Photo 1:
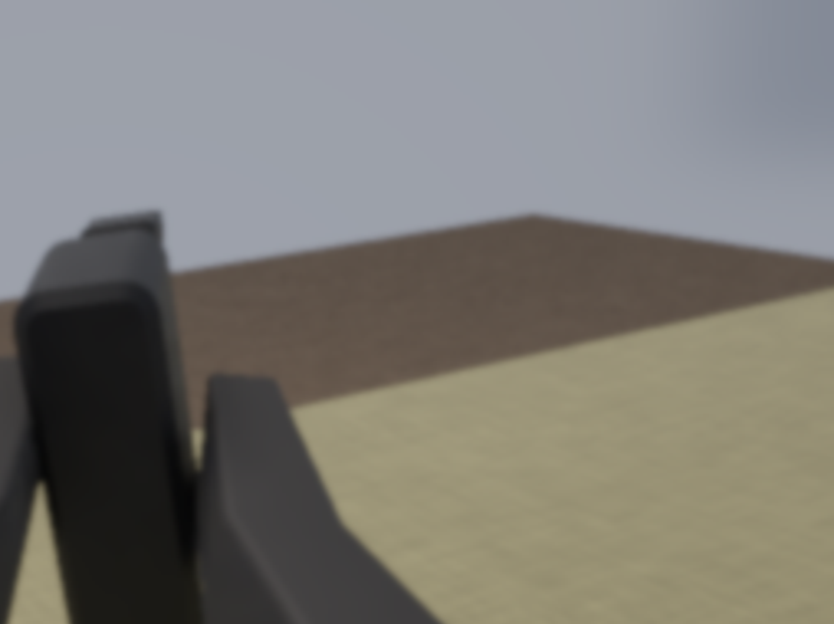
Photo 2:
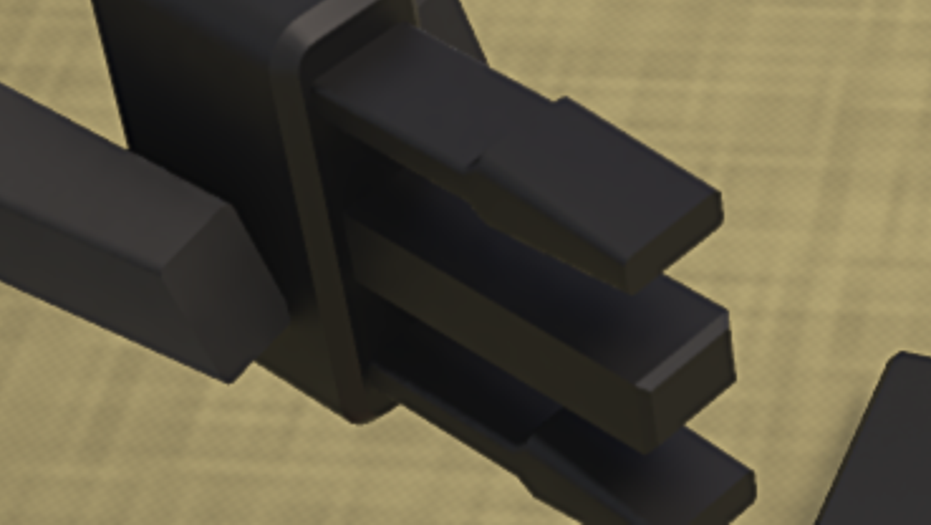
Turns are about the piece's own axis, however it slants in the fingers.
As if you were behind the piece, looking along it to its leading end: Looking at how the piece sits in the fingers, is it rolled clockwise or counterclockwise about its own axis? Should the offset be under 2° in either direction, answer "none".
counterclockwise
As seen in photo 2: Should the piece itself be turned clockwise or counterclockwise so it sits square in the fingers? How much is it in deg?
counterclockwise, 13°
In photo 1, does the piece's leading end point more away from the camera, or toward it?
away
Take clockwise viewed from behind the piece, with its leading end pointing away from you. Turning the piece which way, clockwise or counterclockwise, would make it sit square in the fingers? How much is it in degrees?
clockwise, 13°
